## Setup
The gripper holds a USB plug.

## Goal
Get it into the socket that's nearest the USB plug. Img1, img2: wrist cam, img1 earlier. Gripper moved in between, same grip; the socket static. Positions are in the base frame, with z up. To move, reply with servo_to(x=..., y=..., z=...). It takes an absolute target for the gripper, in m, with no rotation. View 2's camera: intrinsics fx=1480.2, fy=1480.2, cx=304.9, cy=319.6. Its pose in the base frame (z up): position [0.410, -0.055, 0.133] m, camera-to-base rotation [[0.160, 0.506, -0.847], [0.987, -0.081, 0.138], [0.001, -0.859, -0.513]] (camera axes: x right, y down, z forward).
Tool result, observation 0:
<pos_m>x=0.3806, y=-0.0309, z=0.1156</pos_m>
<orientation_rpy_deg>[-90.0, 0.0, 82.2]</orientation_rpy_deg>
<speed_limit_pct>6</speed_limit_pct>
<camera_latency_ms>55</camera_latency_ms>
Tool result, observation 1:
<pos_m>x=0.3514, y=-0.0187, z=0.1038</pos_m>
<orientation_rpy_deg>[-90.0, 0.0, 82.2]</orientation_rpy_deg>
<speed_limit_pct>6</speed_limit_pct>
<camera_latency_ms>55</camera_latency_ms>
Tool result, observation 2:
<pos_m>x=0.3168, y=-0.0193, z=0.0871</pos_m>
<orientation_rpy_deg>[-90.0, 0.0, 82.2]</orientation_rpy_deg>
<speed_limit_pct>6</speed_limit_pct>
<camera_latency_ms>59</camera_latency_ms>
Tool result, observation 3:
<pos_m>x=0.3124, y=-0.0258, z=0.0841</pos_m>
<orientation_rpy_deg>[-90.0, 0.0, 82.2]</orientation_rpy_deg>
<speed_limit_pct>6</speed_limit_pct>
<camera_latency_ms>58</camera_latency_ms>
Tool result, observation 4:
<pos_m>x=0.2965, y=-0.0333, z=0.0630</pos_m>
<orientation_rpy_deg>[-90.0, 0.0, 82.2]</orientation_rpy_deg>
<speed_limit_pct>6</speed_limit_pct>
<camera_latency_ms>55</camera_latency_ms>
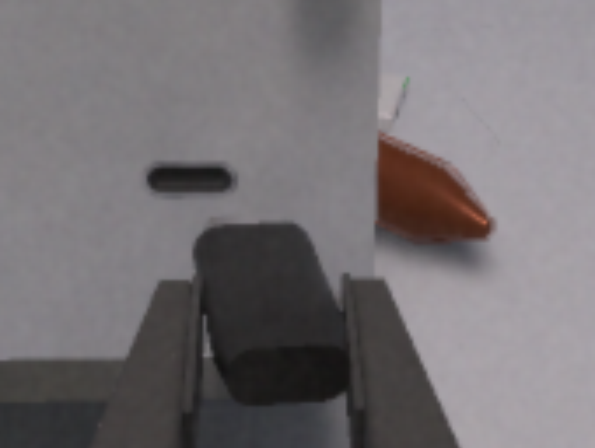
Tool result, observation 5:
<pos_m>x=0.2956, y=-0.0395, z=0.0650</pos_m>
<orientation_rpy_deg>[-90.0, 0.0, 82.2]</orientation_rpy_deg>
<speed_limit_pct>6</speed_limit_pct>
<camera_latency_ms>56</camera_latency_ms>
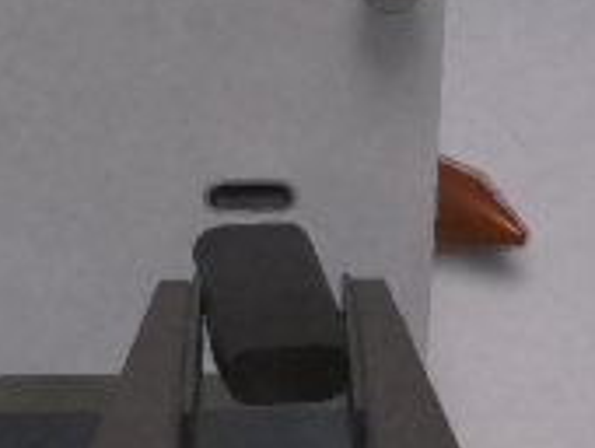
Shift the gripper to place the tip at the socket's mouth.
servo_to(x=0.2895, y=-0.0381, z=0.0652)

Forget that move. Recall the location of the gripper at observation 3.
x=0.3124, y=-0.0258, z=0.0841

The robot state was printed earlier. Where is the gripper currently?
x=0.2956, y=-0.0395, z=0.0650
